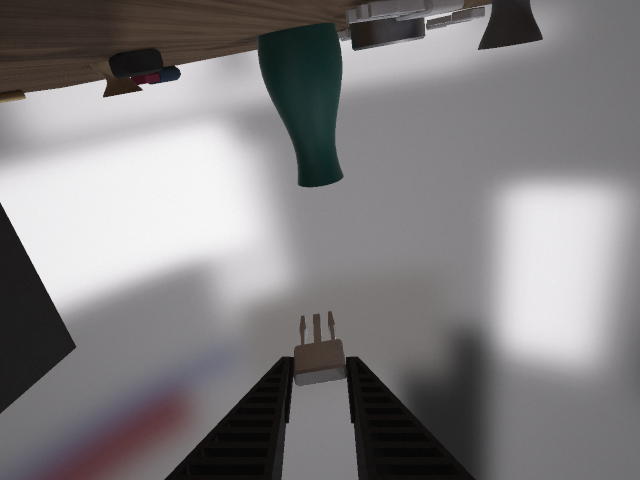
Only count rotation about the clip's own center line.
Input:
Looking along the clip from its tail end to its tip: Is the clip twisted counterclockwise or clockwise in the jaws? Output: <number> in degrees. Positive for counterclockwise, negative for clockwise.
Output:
10
